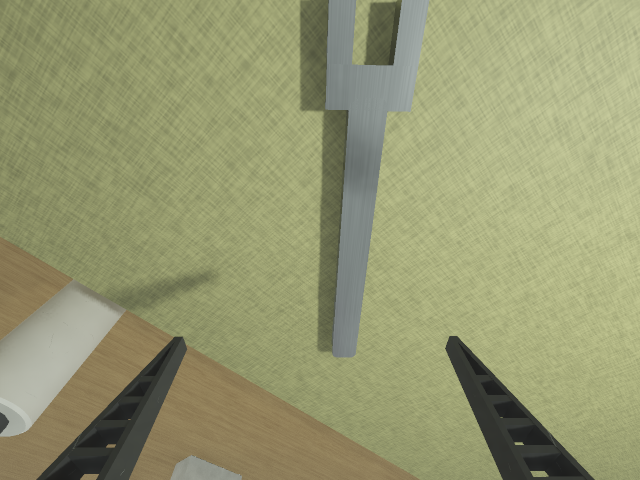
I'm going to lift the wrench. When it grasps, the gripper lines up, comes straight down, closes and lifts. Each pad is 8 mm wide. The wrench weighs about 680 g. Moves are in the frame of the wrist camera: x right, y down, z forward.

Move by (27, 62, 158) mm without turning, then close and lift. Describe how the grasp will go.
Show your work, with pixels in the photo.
Open fingertips: (290, 347) and (401, 347)
Their height above the table: 3 mm
Way in: clear.
The fingers overlap it by 10 mm from their tips.
Width at the pads: 21 mm
Once gripped, the pads press on it head-on.
Weight: about 680 g
Center of mass: (356, 216), 143 mm horizontally from the middle of where it's gripped
That's more twist than the pads can resist.
Answer: It swings in the fingers, since they grip too far from its center of mass.
